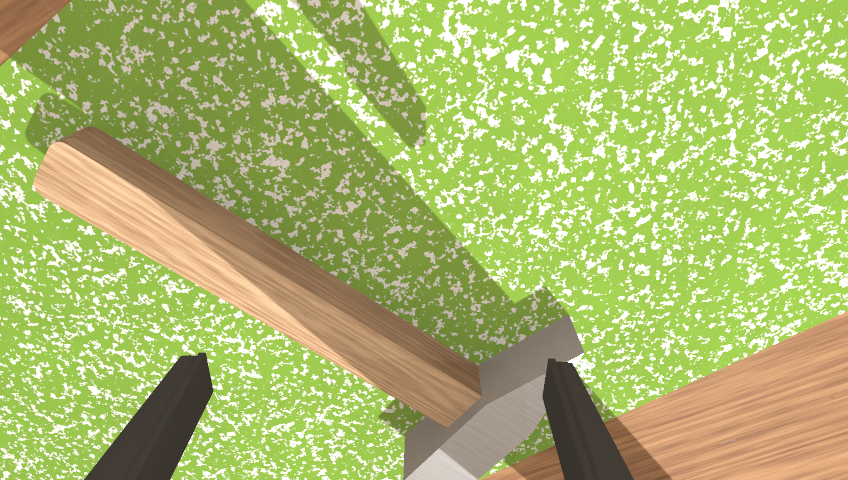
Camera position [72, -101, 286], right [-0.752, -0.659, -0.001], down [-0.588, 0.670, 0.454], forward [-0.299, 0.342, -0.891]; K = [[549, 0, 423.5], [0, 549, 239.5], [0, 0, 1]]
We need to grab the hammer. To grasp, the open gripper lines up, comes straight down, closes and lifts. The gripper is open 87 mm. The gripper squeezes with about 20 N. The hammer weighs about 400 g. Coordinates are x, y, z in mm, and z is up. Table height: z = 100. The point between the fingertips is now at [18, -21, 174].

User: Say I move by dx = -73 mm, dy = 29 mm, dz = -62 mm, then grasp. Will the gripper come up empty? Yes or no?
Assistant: No
